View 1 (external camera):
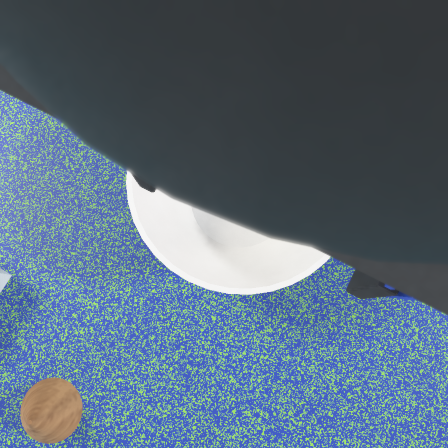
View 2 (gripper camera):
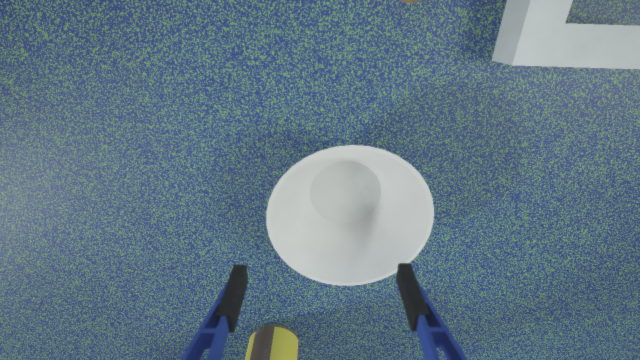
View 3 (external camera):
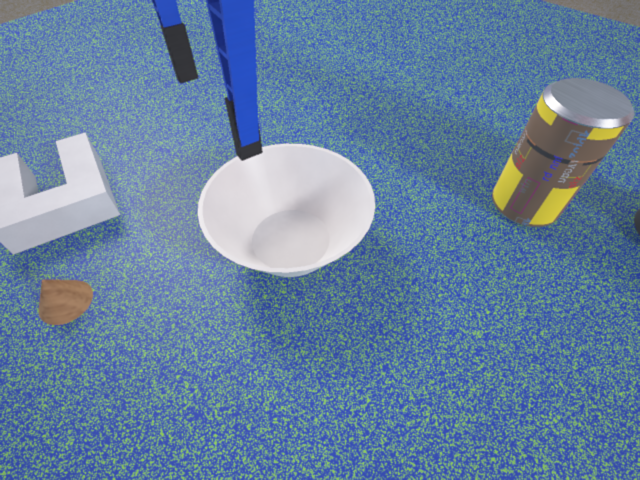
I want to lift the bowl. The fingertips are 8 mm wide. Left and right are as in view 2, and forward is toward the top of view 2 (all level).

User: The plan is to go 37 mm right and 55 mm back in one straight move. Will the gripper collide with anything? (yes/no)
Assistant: no
